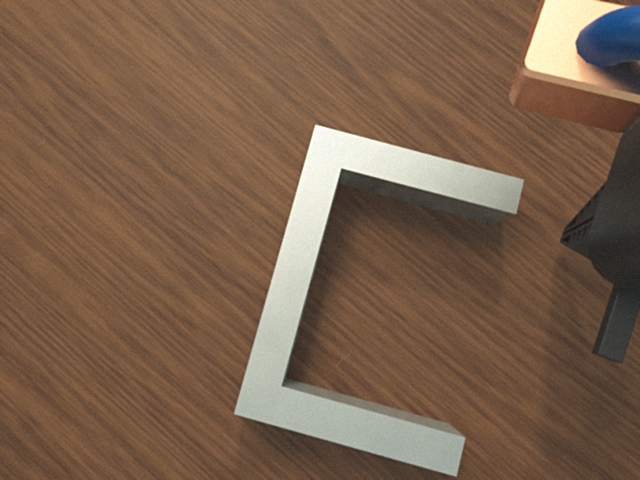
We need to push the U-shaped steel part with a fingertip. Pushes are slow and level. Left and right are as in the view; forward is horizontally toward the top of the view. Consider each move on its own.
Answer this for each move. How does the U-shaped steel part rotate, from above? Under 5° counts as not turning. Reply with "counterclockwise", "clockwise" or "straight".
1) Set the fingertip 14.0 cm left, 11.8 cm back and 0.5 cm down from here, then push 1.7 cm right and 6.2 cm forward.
straight
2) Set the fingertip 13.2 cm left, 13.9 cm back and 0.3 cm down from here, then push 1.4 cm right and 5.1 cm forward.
straight
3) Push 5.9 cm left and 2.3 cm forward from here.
counterclockwise
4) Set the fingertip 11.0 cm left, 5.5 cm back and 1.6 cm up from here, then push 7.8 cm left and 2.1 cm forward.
clockwise
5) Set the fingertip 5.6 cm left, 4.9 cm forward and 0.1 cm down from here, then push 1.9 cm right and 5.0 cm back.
clockwise
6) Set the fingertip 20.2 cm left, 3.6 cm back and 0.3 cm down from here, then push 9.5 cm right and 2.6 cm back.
counterclockwise
